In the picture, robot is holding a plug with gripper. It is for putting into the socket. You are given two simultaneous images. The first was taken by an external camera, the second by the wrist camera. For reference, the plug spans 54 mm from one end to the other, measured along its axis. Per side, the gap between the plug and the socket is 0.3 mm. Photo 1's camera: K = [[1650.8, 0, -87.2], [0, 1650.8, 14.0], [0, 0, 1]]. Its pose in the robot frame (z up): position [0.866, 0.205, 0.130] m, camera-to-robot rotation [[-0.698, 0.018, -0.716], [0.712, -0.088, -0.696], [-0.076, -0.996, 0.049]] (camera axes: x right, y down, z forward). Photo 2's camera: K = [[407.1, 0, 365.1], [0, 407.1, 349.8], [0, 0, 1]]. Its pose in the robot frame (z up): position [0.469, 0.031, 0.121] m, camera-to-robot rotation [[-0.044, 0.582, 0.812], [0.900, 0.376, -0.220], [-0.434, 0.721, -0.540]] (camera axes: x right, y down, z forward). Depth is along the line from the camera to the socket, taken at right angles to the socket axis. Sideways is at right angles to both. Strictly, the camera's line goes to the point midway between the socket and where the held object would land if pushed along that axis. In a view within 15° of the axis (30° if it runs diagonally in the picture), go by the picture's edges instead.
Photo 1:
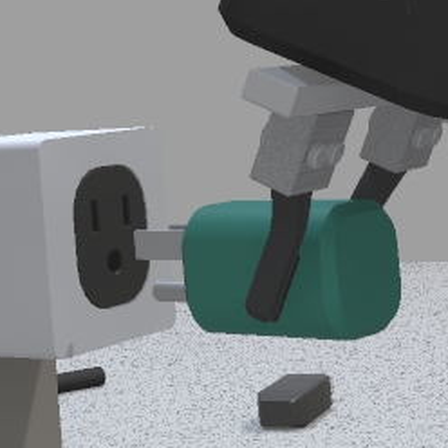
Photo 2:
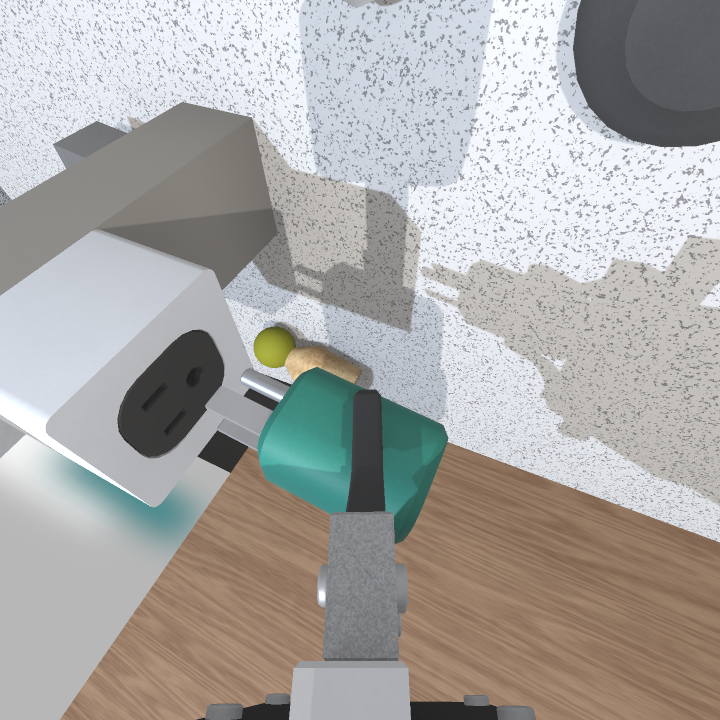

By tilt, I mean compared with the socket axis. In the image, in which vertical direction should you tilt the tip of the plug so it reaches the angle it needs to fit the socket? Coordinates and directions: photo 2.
Down
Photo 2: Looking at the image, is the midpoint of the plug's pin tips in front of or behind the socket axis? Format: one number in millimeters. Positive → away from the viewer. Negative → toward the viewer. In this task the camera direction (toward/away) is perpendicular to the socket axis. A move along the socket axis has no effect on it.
2.7
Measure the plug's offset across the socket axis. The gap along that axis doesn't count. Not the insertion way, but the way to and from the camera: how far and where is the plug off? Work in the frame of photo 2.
2.7 mm too far from the camera
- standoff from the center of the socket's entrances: 11.3 mm
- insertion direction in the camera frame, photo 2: [-0.90, -0.34, 0.27]
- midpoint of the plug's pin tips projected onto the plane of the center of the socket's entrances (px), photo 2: (196, 377)
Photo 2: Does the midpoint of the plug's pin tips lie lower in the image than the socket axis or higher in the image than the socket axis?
higher
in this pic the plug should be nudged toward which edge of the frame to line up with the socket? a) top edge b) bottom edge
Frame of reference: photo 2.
b
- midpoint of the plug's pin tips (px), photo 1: (155, 264)
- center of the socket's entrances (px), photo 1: (112, 235)
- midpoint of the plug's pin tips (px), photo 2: (231, 392)
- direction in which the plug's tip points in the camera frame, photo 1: [-0.69, 0.09, 0.72]
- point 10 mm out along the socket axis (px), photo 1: (149, 235)
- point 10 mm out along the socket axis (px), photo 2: (210, 409)
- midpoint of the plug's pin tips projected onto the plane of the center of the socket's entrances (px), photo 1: (113, 263)
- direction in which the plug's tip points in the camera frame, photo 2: [-0.90, -0.40, 0.20]
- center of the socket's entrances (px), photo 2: (179, 394)
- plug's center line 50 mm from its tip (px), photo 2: (408, 481)
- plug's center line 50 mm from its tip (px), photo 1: (351, 269)
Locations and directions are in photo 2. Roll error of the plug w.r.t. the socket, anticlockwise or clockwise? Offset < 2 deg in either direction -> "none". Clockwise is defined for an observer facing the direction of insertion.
none
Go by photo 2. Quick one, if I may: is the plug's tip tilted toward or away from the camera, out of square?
Toward
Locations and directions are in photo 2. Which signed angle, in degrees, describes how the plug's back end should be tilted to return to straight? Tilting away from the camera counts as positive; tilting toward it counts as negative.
-5°
